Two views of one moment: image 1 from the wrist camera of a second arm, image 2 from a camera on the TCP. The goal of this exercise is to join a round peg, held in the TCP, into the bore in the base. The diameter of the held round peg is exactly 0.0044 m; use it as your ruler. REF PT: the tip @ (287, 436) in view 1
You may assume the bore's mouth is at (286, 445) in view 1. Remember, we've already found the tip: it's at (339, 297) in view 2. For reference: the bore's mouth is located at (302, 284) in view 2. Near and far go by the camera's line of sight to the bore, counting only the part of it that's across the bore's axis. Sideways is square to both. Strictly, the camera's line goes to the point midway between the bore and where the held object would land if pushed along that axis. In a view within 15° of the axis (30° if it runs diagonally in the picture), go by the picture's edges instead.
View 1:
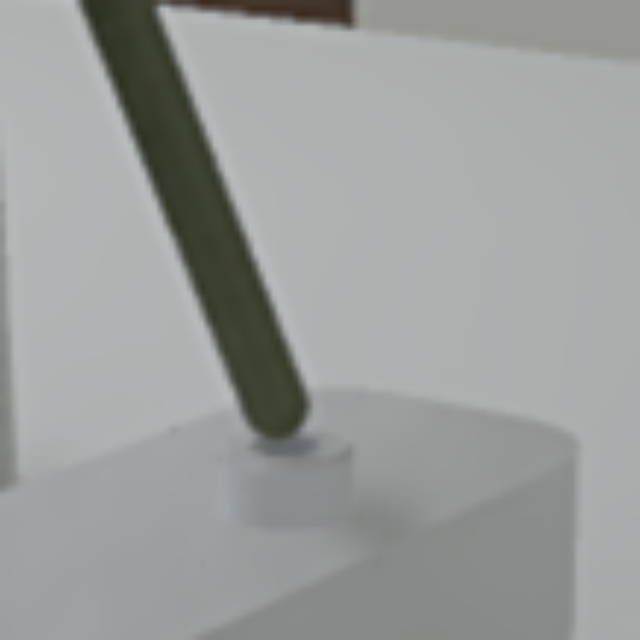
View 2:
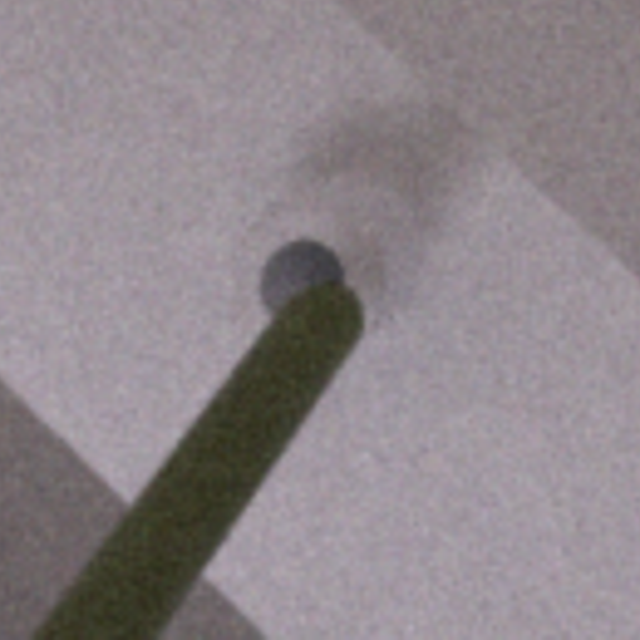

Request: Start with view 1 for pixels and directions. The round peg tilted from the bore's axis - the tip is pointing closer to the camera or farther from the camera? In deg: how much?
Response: 1° farther

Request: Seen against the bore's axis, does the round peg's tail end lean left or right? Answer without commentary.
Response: Left

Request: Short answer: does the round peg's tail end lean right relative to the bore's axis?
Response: No

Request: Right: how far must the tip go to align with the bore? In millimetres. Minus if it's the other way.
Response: 0

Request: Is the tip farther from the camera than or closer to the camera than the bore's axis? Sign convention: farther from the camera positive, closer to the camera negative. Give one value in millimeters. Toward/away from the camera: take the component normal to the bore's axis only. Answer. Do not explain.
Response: -3
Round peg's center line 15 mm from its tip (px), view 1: (202, 218)
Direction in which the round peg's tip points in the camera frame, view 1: [0.38, 0.86, 0.34]
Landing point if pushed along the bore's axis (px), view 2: (355, 285)
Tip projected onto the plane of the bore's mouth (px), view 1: (288, 459)

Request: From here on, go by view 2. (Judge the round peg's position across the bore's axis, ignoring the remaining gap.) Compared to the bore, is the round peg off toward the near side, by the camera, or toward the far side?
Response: Toward the near side, 2 mm.

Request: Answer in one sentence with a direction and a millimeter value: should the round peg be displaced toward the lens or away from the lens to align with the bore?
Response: It should be displaced 2 mm away from the lens.
